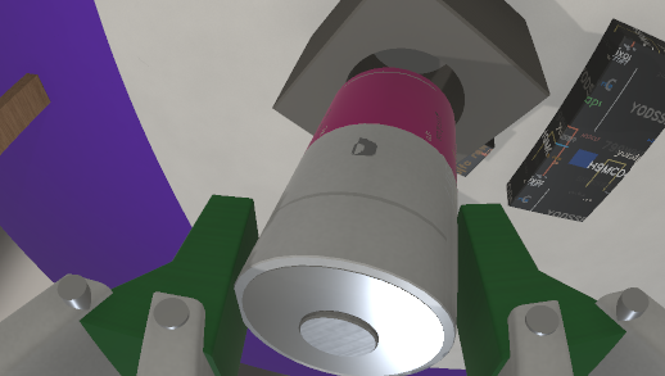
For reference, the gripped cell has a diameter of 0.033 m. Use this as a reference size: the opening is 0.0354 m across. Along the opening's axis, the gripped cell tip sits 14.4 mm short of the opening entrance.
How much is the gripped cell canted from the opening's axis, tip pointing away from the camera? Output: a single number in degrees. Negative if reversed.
11.5
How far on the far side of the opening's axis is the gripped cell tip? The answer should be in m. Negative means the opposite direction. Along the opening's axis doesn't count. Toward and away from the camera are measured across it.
-0.003
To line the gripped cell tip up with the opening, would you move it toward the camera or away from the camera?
away
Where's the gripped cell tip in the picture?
[391, 125]
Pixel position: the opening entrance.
[403, 100]
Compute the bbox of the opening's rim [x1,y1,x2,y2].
[344, 48, 464, 144]
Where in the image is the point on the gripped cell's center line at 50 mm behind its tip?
[354, 276]
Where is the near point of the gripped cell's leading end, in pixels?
[400, 67]
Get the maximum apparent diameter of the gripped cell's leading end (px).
126 px
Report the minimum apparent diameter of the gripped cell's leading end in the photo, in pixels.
108 px
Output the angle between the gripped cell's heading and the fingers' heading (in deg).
11.0°
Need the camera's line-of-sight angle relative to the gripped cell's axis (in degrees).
30.6°
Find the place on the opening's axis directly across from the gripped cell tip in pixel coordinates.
[398, 134]
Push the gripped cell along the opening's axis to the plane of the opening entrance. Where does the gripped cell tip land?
[397, 92]
